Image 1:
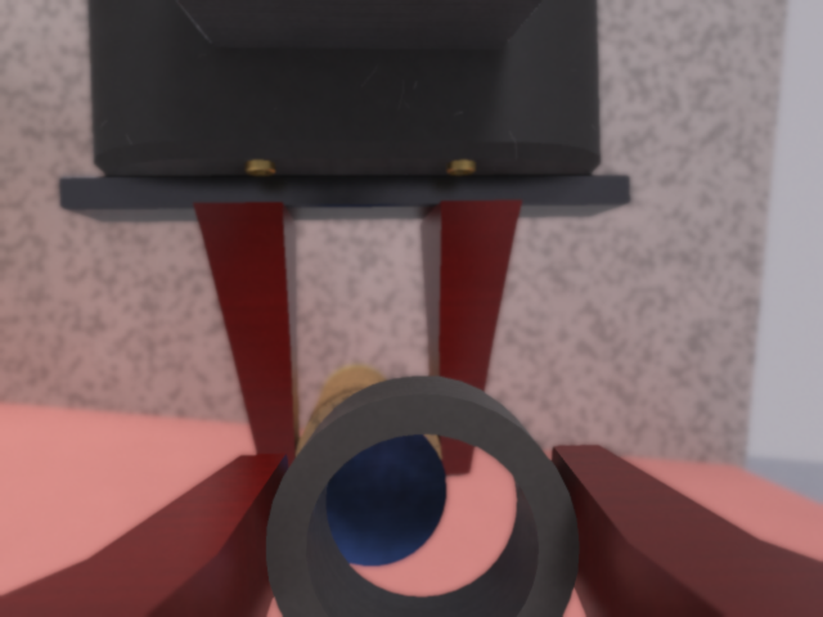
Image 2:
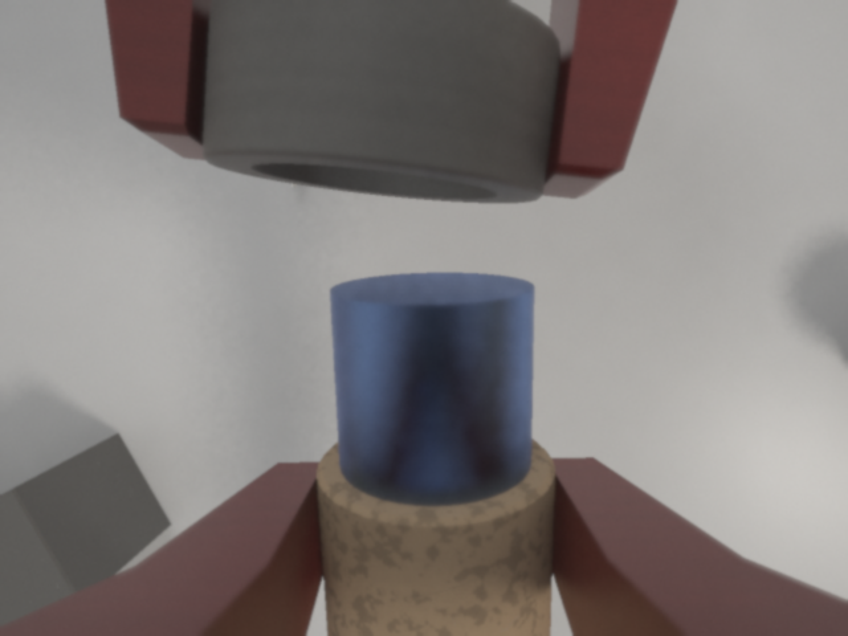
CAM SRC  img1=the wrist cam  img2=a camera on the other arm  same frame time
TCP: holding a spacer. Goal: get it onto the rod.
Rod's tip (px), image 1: (375, 491)
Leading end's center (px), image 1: (420, 502)
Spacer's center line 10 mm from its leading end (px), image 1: (421, 534)
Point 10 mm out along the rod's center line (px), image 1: (379, 511)
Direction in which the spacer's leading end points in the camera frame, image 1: [0.00, -0.03, 1.00]
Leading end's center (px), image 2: (376, 183)
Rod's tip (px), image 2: (431, 285)
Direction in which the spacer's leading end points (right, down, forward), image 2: [-0.10, 0.99, 0.13]
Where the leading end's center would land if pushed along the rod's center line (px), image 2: (380, 288)
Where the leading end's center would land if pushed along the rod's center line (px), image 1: (411, 481)
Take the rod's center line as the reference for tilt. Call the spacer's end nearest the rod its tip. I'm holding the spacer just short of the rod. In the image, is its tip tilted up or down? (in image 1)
Up
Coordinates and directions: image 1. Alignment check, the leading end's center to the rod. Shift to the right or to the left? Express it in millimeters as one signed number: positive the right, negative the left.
-5.5
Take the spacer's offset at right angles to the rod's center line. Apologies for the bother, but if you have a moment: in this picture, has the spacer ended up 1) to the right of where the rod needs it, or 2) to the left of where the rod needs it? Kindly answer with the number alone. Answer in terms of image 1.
1
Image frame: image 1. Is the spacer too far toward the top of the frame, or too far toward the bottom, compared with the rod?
Too far toward the top
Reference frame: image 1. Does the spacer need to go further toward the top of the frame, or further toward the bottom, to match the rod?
Further toward the bottom
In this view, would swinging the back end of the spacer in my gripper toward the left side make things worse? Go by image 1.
Yes
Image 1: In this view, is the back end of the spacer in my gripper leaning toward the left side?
Yes
